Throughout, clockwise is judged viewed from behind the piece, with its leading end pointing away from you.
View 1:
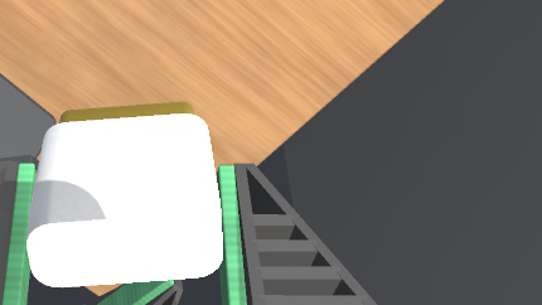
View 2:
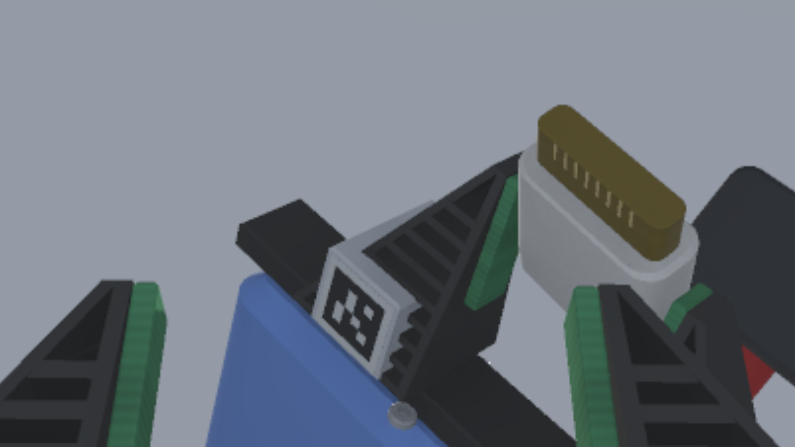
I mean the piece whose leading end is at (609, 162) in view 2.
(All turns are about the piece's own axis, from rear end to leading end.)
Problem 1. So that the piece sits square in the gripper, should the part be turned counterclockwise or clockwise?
Clockwise

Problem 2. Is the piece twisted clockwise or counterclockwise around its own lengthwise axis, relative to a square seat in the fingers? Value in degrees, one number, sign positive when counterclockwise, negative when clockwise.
5.8
